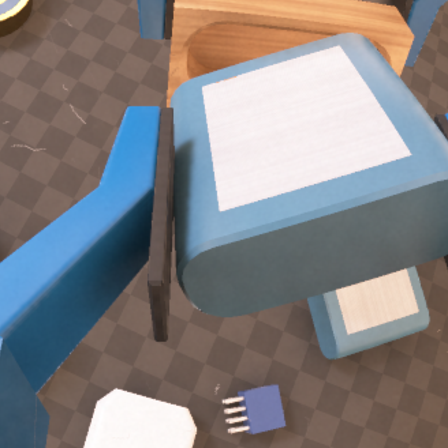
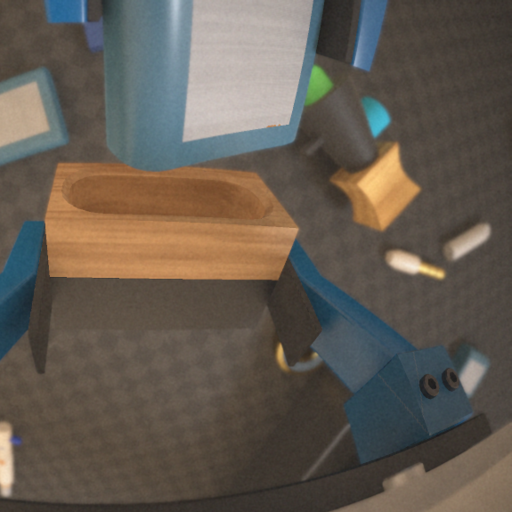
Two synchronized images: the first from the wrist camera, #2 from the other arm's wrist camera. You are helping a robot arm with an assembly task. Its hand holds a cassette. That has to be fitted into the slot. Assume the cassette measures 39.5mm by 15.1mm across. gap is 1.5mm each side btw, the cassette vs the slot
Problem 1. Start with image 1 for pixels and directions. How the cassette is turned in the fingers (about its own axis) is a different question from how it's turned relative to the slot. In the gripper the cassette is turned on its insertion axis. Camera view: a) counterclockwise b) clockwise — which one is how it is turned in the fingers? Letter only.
a
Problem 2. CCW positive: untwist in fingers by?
-19°
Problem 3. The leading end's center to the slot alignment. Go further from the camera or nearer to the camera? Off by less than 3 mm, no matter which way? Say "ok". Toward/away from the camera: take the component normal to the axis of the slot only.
Further
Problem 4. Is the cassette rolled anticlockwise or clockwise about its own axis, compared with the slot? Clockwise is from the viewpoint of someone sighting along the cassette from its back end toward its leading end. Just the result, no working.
Anticlockwise
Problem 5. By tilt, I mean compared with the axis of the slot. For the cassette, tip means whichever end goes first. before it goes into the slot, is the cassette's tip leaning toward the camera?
no
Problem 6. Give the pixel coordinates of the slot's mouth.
(288, 71)
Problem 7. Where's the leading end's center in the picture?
(276, 89)
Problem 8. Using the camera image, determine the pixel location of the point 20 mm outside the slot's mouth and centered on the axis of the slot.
(302, 132)
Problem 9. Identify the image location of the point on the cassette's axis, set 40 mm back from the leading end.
(331, 240)
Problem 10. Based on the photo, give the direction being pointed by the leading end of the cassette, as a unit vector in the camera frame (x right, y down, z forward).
[-0.05, -0.61, 0.79]
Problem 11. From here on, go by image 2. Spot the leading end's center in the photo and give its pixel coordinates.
(210, 137)
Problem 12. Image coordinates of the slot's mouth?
(171, 189)
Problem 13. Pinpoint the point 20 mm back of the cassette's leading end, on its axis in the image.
(223, 31)
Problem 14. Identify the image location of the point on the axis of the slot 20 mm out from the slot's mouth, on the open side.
(182, 96)
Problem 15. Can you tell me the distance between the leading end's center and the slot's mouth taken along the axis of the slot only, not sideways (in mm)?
13.7 mm
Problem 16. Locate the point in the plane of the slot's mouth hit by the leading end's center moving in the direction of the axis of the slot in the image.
(199, 201)
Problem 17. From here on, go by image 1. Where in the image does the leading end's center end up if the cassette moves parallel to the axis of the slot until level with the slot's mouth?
(268, 50)
